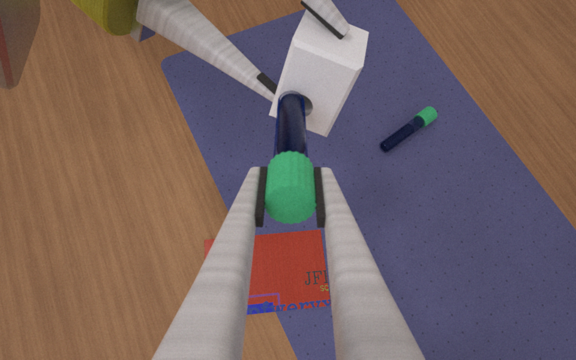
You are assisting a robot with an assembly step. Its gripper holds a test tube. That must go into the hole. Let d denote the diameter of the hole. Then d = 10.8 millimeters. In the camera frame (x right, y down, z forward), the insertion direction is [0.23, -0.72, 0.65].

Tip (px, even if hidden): (291, 102)
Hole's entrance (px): (299, 106)
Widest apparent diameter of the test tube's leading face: 24 px
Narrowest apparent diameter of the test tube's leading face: 22 px
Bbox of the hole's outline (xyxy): [285, 93, 312, 117]
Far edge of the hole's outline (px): (295, 116)
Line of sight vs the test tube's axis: 25.5 degrees
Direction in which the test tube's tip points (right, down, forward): [0.01, -0.62, 0.79]
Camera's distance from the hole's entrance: 13.5 cm
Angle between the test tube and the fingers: 0.0 degrees
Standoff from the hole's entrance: 2.7 mm
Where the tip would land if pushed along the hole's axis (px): (292, 98)
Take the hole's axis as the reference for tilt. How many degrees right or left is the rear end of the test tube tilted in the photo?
9.1° right.
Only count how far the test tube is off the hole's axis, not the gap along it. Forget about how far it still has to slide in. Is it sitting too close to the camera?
Yes
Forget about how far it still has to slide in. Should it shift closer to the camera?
No
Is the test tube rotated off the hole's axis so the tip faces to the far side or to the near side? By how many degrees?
Far side, 12.9 degrees
